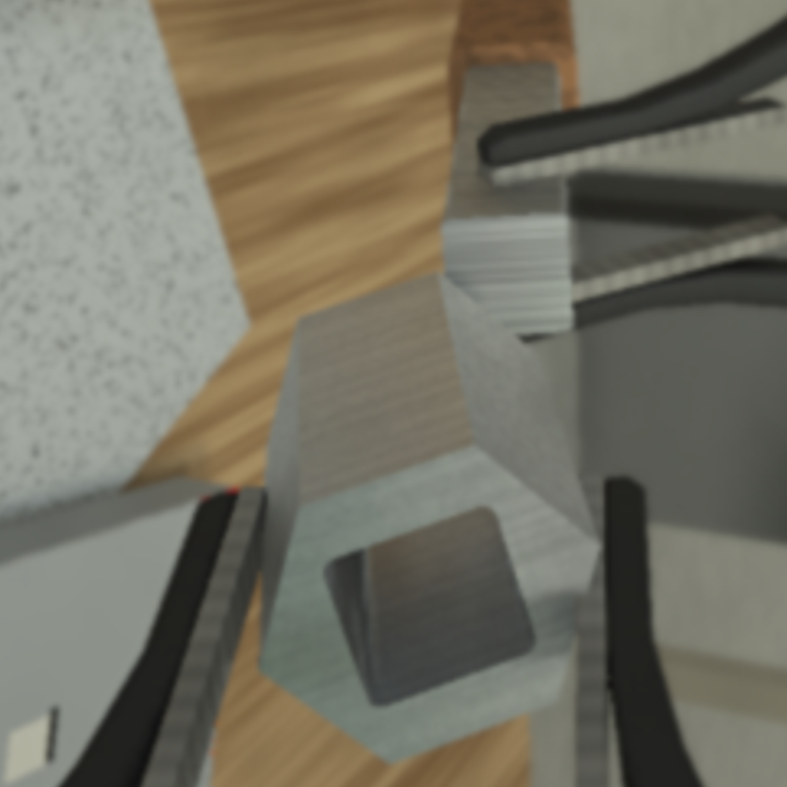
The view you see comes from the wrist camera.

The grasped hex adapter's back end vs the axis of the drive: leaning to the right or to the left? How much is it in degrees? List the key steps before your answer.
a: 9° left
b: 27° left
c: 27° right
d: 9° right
Leading end at (403, 399)
30 mm back along its center line: (431, 604)
If it were straight, that would be at (368, 600)
The difference has a component of 62.7 px to the right
At about 13.6 px/mm, that's 62.7 / 13.6 = 4.6 mm
Its back end leans asin(4.6 / 30) = 9° that way, so its leading end points to the left
So: d

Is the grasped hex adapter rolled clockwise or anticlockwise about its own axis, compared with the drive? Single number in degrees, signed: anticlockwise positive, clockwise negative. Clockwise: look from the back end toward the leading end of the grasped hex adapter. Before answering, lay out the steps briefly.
Across its leading end, its midline runs from (274, 444) to (529, 356)
Matched to the drive, that would run from (268, 418) to (534, 382)
So it's rolled about 13° anticlockwise
So: 13

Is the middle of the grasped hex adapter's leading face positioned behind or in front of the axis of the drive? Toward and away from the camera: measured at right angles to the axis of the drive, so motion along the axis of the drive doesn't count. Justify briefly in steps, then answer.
Leading end at (403, 399), drive at (507, 275)
Gap along the axis ≈ 13.0 mm
Pushed straight on, it lands at (414, 337)
Its miss has a component of 69.7 px away from the viewer
Scale that way ≈ 9.33 px/mm
Offset = 69.7 / 9.33 = 7.5 mm
So: behind
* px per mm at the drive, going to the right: 9.9
